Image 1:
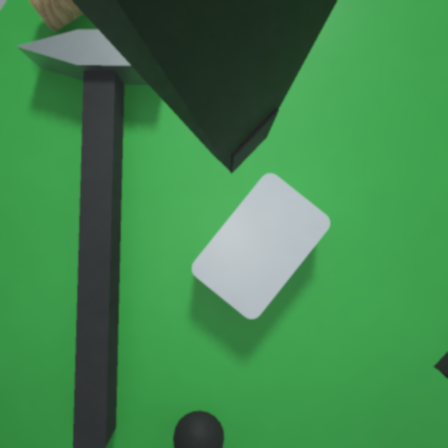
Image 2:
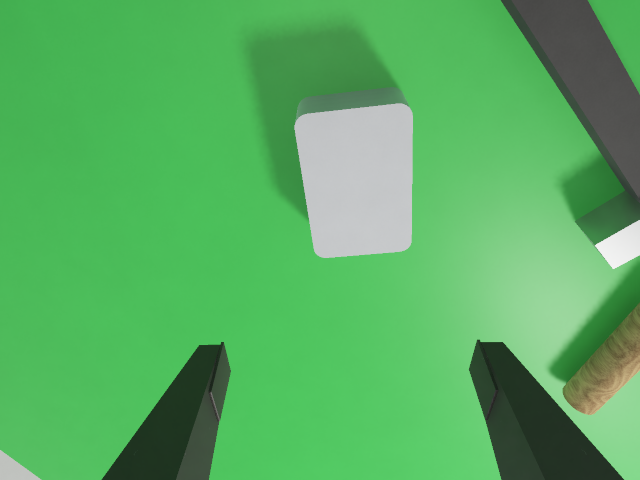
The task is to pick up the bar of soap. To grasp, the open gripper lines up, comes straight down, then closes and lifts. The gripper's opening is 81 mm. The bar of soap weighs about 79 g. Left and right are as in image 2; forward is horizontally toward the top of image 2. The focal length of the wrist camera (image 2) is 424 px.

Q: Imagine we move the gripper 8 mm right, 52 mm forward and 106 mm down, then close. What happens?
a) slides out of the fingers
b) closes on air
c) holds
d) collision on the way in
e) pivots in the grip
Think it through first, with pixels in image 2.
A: Open fingertips: (274, 99) and (449, 94)
Their height above the table: 7 mm
Way in: clear.
The fingers overlap it by 16 mm from their tips.
Width at the pads: 51 mm
Once gripped, the pads press on it about 5° from head-on.
Weight: about 79 g
Center of mass: (356, 178), 38 mm horizontally from the middle of where it's gripped
The pads can hold that.
Answer: c
